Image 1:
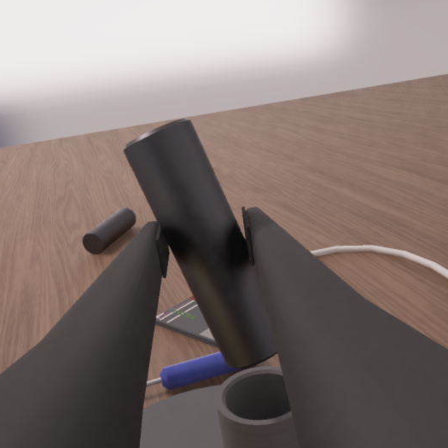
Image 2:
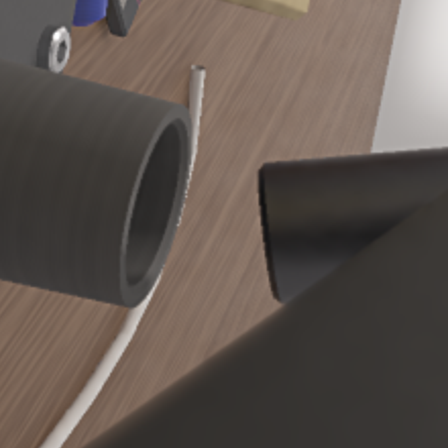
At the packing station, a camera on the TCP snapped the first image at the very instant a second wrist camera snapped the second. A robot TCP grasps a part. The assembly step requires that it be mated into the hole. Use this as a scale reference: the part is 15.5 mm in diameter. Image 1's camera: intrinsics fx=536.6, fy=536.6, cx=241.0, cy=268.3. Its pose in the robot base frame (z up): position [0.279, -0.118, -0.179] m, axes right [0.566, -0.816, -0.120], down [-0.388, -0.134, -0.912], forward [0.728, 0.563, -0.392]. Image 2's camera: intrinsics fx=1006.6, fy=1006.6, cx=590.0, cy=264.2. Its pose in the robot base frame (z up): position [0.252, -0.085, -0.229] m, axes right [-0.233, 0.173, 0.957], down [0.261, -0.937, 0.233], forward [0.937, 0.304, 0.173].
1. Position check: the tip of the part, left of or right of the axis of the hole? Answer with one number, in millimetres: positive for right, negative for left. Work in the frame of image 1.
0
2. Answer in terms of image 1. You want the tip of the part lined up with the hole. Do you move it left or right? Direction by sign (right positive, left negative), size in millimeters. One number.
0
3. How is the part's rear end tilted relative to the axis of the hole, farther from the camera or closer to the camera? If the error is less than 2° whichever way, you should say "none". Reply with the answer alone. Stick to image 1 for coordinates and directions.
farther
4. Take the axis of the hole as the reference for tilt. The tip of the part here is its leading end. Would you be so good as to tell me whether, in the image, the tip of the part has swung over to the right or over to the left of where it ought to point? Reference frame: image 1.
It has swung 17° over to the right.
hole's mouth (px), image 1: (262, 393)
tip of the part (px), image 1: (258, 351)
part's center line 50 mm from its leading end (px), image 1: (161, 145)
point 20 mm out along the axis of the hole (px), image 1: (252, 318)
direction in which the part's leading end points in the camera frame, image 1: [0.41, 0.89, 0.19]
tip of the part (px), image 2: (266, 234)
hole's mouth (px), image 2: (158, 206)
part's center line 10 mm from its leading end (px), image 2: (360, 224)
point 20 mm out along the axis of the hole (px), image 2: (346, 250)
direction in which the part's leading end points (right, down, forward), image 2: [-0.96, 0.11, -0.24]
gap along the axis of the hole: 11 mm
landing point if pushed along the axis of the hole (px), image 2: (158, 209)
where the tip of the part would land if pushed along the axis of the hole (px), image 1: (263, 392)
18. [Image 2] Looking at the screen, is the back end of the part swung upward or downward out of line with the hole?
upward
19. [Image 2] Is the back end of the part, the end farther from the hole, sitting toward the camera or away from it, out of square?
Away from it
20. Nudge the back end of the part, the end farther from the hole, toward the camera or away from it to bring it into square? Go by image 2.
Toward the camera
